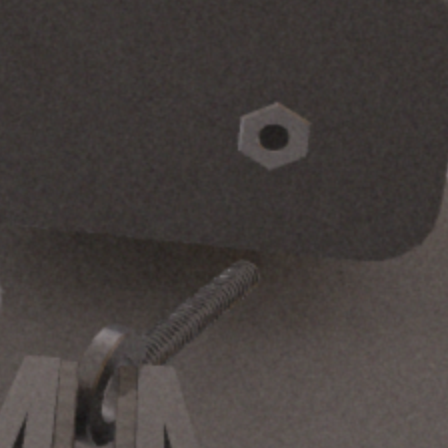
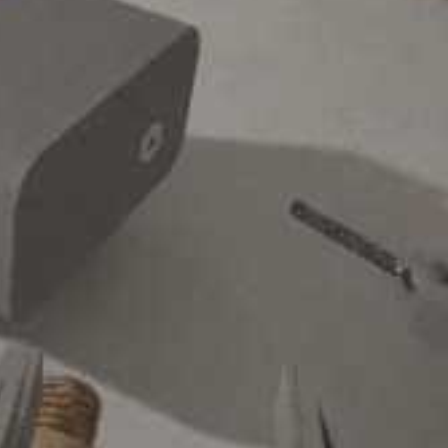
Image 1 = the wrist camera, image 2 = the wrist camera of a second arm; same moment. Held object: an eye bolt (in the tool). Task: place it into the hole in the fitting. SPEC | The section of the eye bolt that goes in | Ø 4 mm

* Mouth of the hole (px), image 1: (273, 138)
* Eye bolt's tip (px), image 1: (245, 274)
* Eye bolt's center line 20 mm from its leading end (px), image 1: (172, 334)
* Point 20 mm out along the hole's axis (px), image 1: (272, 213)
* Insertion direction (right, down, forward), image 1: [0.19, -0.49, 0.85]
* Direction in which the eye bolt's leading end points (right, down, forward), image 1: [0.56, -0.26, 0.79]
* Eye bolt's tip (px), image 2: (295, 207)
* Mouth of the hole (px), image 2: (152, 143)
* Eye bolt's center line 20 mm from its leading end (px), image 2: (364, 247)
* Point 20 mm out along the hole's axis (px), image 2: (229, 176)
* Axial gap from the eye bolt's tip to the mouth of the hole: 37.1 mm
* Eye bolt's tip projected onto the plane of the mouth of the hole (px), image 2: (146, 144)
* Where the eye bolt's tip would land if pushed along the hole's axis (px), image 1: (250, 126)
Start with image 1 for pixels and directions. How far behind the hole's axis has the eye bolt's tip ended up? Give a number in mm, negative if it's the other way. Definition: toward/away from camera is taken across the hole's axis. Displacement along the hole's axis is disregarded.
-1.8
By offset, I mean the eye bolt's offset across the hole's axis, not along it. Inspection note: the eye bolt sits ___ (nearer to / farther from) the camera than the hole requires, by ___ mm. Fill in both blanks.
Nearer to, 1.8 mm
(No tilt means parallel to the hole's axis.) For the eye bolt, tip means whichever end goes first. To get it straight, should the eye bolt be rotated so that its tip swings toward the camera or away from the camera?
Toward the camera
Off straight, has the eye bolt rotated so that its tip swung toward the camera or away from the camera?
Away from the camera
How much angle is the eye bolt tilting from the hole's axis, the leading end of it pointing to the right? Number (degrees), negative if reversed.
22
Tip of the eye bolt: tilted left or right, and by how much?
Right by 22°
